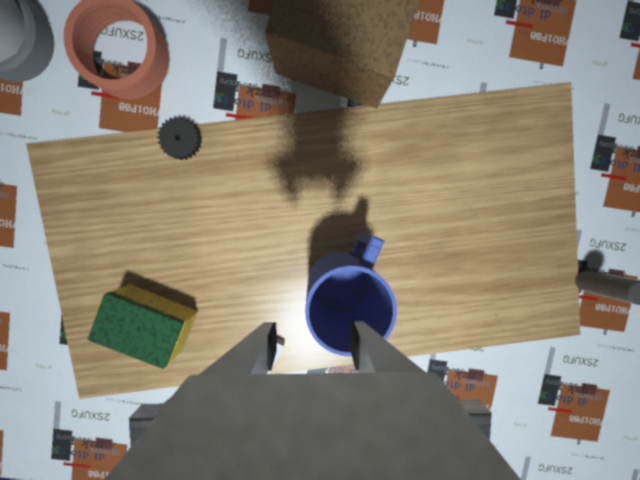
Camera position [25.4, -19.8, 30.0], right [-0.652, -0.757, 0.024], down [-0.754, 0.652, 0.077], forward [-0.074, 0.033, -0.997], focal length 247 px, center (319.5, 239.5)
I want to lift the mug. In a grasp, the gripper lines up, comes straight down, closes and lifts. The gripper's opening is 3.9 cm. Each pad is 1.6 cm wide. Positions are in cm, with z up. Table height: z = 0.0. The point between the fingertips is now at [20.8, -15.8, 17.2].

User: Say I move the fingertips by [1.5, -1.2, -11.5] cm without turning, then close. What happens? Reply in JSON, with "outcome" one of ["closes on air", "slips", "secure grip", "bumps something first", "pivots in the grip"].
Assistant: {"outcome": "bumps something first"}

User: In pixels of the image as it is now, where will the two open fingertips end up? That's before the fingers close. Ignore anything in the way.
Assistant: [293, 263] and [332, 263]
